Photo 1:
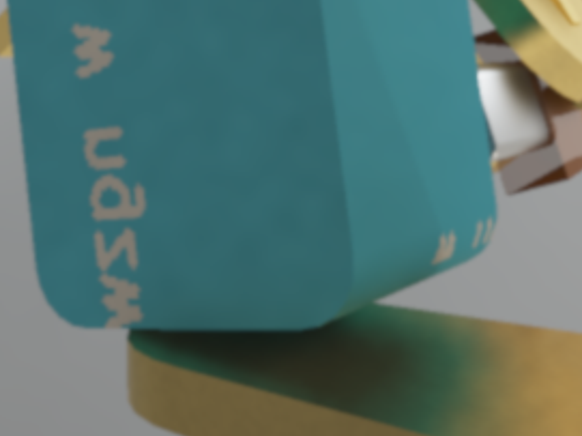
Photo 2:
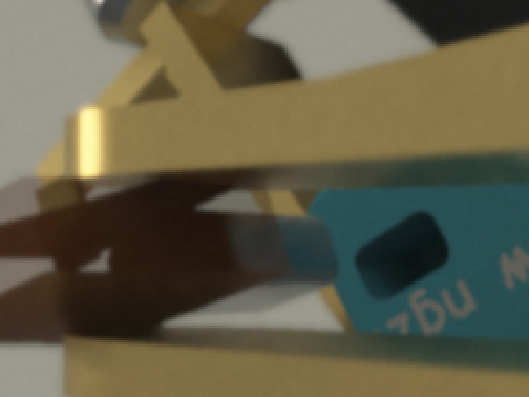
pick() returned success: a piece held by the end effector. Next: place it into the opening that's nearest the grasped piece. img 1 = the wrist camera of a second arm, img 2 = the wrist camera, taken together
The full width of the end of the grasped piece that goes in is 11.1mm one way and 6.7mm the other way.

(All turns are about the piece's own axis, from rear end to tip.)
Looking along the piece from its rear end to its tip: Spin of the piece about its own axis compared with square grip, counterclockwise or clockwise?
counterclockwise
